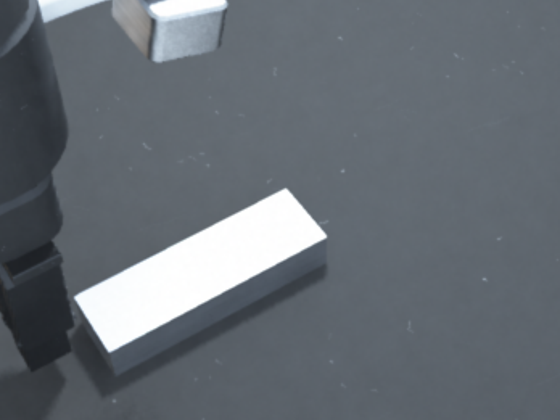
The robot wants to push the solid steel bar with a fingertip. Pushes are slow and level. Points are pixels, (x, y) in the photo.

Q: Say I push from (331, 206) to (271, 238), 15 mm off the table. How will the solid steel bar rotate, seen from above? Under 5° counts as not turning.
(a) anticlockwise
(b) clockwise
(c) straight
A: c

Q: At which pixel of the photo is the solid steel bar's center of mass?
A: (204, 279)
